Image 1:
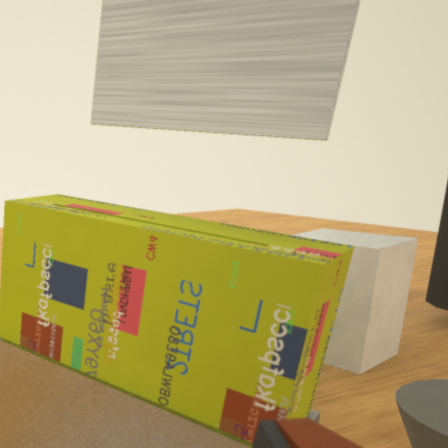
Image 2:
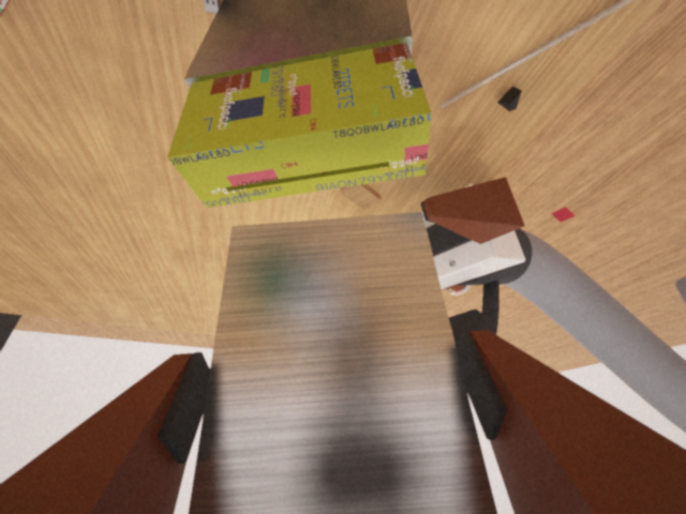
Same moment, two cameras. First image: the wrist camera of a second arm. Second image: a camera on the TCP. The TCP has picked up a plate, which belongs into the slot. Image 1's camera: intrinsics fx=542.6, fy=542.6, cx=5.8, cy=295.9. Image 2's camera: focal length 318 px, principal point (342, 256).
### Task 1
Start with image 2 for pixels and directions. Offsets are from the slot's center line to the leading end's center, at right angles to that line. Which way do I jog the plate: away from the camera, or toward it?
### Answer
away
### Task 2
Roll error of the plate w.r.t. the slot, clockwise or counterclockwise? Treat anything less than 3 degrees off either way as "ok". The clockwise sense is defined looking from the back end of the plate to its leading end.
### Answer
Clockwise
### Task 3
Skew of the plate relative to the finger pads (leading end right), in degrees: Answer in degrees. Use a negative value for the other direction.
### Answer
0
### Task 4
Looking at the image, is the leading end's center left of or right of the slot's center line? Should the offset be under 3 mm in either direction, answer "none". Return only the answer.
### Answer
Right
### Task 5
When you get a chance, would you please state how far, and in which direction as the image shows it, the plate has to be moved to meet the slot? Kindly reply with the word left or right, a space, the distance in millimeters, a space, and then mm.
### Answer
left 7.4 mm
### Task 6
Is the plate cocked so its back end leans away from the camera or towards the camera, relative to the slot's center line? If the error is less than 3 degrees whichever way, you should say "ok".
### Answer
ok
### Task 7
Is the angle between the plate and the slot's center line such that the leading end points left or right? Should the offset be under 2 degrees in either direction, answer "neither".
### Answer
neither
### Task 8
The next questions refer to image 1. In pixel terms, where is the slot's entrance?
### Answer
(146, 222)
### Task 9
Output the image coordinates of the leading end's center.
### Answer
(190, 131)
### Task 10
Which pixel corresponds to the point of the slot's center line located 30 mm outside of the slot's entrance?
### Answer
(161, 111)
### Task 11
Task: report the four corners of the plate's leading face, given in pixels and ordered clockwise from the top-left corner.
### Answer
(92, 124), (96, 124), (324, 140), (320, 140)
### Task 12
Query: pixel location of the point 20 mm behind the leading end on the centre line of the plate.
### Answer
(202, 48)
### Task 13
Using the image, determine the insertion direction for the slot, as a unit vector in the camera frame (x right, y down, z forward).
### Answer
[-0.05, 0.94, 0.33]
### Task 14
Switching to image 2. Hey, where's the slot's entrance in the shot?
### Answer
(306, 177)
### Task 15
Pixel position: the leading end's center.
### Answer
(327, 220)
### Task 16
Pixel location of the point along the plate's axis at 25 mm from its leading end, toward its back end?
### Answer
(330, 282)
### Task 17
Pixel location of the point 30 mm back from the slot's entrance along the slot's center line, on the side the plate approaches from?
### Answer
(306, 237)
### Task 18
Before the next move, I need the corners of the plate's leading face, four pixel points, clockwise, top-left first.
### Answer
(234, 225), (419, 211), (418, 215), (236, 229)
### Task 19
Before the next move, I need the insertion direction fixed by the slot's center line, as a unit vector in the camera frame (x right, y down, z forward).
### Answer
[-0.07, -0.85, 0.52]
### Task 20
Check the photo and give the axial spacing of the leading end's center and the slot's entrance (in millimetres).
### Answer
25.5
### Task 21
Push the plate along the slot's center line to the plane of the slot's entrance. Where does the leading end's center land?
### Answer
(324, 170)
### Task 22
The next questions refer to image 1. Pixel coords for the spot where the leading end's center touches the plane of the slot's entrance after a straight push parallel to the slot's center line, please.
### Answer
(175, 226)
